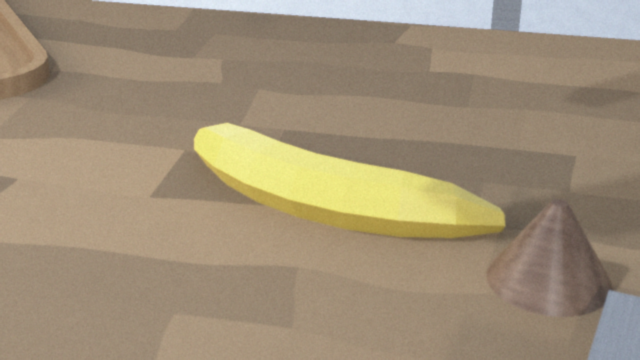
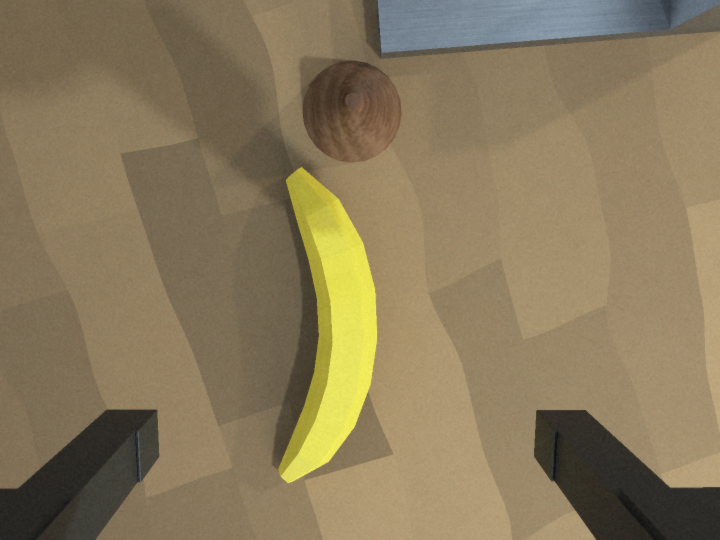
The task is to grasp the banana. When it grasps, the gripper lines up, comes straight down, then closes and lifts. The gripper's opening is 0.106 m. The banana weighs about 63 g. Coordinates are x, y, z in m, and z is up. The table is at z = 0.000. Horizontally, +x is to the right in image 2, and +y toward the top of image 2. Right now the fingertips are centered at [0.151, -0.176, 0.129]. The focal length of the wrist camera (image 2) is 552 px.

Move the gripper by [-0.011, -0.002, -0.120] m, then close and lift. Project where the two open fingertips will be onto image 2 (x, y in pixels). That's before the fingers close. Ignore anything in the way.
[218, 332] and [432, 333]

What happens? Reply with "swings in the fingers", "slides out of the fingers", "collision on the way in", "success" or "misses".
success

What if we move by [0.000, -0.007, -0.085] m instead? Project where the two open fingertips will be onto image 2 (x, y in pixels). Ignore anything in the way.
[226, 364] and [469, 364]

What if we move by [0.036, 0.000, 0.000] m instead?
[287, 432] and [660, 432]

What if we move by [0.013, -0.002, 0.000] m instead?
[205, 438] and [579, 438]

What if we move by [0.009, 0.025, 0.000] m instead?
[186, 346] and [569, 347]

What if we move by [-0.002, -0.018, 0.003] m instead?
[152, 499] and [528, 498]

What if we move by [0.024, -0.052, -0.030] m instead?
[265, 537] and [567, 536]
